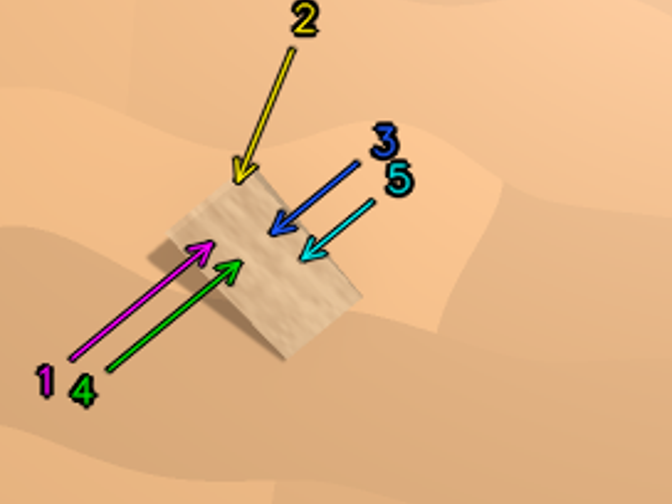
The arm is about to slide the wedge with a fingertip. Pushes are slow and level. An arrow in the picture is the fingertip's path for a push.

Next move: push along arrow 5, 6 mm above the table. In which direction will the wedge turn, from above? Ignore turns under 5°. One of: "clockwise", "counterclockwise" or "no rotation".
clockwise
